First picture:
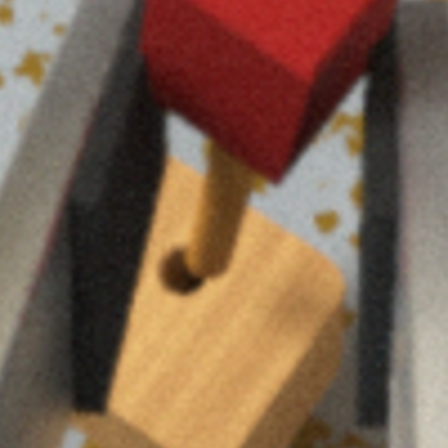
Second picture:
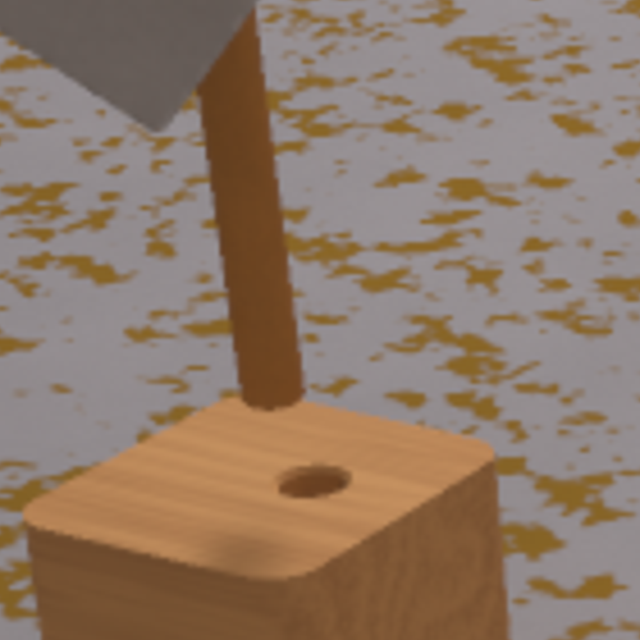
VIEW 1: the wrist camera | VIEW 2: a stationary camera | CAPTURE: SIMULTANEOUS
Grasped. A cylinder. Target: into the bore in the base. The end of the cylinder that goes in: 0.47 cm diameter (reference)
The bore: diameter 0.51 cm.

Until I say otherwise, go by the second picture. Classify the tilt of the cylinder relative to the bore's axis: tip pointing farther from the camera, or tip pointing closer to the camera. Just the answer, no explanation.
farther

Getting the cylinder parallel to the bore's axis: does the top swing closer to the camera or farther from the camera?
farther

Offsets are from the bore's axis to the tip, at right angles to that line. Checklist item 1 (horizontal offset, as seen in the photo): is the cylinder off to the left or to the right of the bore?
Left

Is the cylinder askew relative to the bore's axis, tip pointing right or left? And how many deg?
right, 1 deg

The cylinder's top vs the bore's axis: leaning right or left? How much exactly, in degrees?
left, 1 deg

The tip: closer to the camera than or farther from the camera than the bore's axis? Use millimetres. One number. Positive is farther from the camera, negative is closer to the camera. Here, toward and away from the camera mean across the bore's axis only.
-2.8

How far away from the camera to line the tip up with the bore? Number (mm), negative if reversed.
2.8

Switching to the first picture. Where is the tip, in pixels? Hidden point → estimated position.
(208, 257)

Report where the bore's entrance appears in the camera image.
(185, 270)

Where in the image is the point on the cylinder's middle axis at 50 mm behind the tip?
(268, 30)

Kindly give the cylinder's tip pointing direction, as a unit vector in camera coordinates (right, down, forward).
[-0.14, 0.52, 0.84]

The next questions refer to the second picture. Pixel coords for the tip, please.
(273, 394)

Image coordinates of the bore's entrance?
(311, 481)

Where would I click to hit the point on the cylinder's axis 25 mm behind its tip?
(231, 88)

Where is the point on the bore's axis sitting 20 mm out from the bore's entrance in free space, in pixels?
(284, 232)

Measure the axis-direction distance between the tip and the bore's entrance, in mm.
8.5 mm

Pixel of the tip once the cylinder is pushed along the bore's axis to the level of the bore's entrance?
(285, 498)

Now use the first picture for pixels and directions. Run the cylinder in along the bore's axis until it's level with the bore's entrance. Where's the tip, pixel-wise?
(213, 286)

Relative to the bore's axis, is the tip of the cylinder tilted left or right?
left

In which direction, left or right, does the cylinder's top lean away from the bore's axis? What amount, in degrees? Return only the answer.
right, 8 deg
